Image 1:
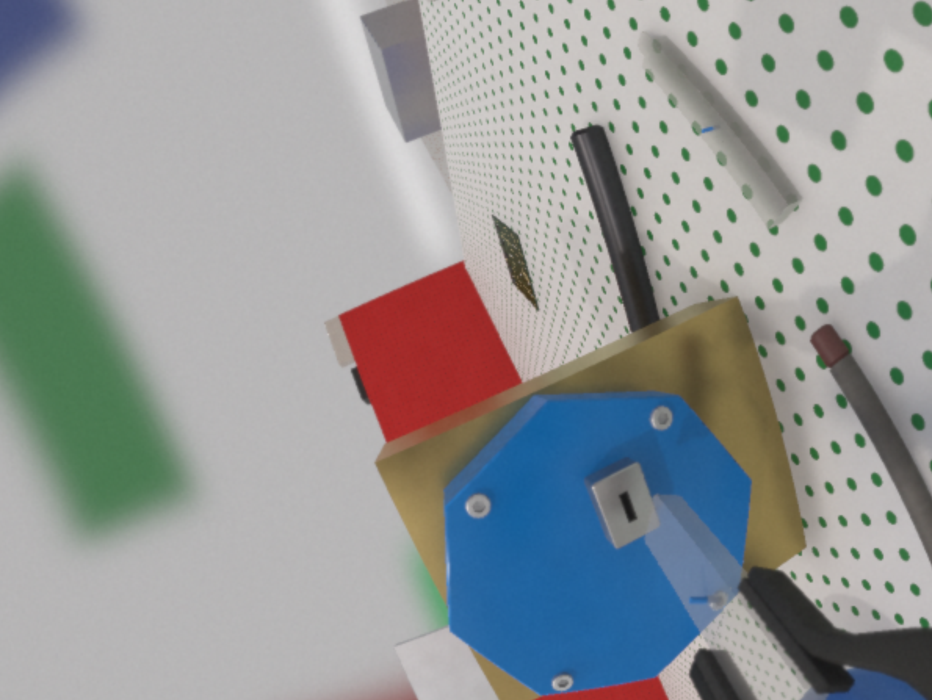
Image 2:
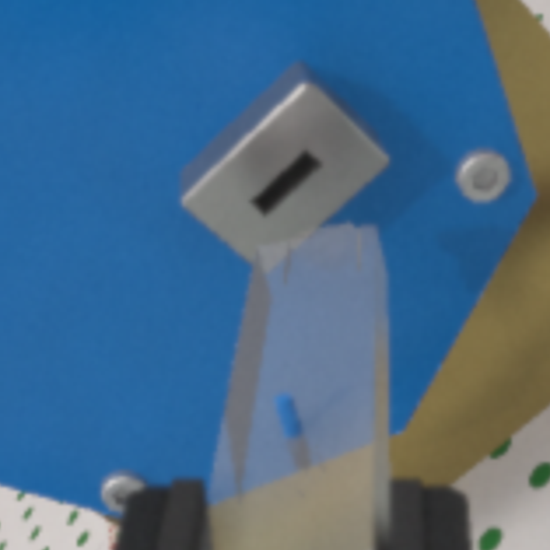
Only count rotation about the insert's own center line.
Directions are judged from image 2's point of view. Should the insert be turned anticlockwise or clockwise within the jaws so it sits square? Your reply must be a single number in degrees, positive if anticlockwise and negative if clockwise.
-11
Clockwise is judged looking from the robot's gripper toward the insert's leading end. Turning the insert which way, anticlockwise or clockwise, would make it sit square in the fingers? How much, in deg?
11 degrees clockwise
